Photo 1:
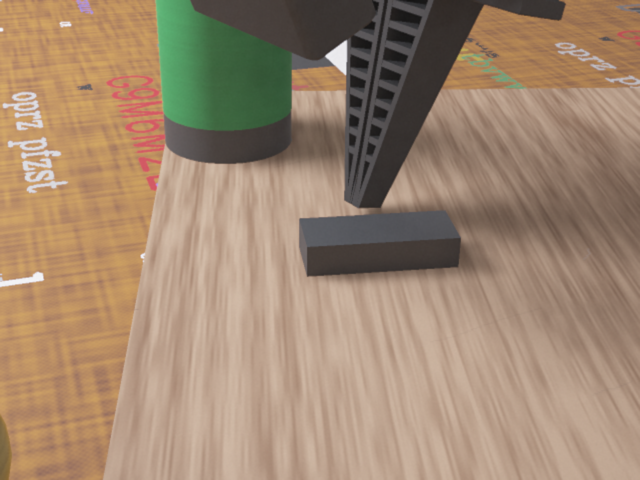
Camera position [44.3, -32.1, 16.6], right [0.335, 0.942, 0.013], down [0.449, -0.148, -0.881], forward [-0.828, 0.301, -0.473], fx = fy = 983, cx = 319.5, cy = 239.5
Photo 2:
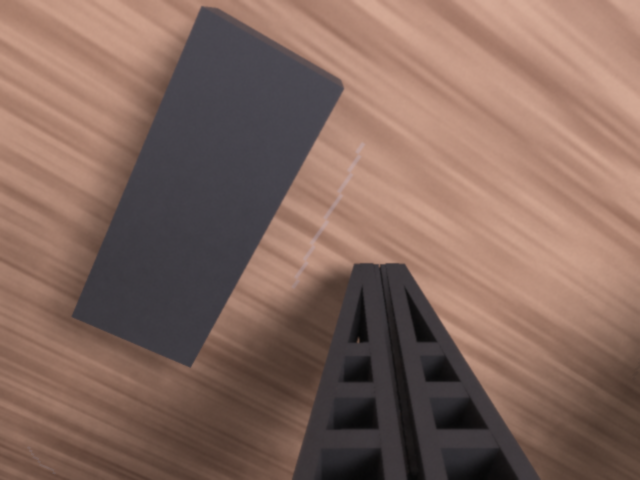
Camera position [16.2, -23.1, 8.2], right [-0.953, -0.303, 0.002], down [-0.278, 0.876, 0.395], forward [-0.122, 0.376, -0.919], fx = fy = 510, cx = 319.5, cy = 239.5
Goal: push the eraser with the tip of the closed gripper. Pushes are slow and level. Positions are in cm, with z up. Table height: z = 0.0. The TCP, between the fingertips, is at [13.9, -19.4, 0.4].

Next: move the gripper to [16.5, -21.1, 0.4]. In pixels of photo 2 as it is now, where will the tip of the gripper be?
[255, 149]

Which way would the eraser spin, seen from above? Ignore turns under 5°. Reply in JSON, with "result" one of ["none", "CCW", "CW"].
{"result": "CCW"}
